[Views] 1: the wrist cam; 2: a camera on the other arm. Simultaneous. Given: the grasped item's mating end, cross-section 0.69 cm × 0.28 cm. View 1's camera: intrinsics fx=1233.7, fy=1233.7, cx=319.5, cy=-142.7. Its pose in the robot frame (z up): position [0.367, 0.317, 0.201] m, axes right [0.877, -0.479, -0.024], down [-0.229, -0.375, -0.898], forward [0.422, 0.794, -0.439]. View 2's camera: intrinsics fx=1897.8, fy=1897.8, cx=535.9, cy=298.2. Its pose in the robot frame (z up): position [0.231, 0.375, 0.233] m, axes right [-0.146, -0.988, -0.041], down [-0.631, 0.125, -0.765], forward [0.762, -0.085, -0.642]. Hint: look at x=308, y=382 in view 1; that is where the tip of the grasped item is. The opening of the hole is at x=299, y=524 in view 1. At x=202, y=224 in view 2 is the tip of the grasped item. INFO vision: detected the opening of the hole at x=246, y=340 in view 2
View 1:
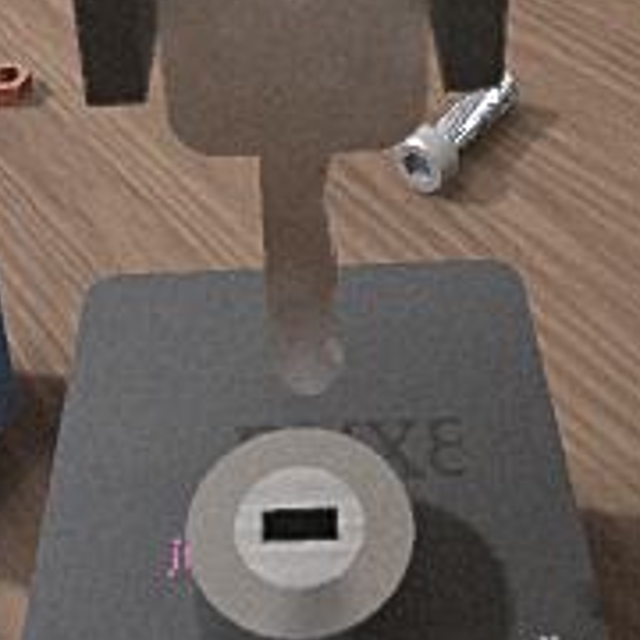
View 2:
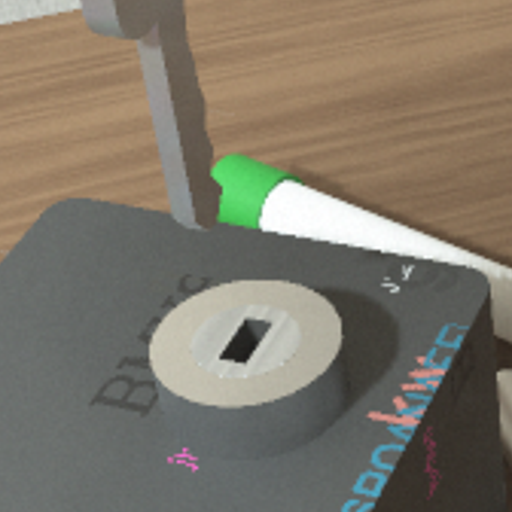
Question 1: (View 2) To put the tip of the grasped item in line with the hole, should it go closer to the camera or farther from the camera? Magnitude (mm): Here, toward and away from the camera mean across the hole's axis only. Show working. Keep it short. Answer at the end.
View 2: tip at x=202, y=224, hole at x=246, y=340
View 1: tip at x=308, y=382, hole at x=299, y=524
Let g be the gap along the axis, d the offset away from view 2's camera, and s the offset to the right in view 2
s ≈ -2.4 mm
In view 2 it looks 13.8 mm out along the axis: 0.76 g + 0.65 d = 13.8
In view 1 it looks 1.5 mm across the axis (right is positive): 0.86 d + 0.51 s = 1.5
Solving: g = 15.4 mm, d = 3.2 mm
Answer: Closer, 3.2 mm
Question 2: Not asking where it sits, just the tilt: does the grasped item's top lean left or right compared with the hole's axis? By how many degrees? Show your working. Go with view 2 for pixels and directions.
Tip at x=202, y=224
20 mm back along its center line: x=173, y=74
If it were straight, that would be at x=173, y=74
The difference has a component of 0.0 px right
At about 9.59 px/mm, that's 0.0 / 9.59 = 0.0 mm
Its top leans asin(0.0 / 20) = 0° that way
Answer: 0°
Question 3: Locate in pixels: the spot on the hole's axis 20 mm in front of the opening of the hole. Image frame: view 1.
x=292, y=380
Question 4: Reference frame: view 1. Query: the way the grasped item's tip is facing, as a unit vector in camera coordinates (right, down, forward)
[0.02, 0.90, 0.44]
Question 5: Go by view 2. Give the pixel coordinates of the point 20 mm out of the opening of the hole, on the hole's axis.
x=220, y=203
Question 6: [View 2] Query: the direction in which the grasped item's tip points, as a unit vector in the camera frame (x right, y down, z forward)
[0.04, 0.77, 0.64]
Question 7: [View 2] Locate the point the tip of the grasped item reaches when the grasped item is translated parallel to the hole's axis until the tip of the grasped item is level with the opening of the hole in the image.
x=222, y=327
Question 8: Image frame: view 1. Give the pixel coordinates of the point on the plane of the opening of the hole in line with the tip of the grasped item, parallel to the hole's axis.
x=312, y=490
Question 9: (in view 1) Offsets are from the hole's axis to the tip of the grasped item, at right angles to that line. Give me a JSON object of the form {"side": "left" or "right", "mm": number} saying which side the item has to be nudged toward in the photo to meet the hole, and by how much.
{"side": "left", "mm": 1.4}
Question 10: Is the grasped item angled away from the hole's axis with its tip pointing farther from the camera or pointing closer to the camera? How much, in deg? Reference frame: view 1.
0°
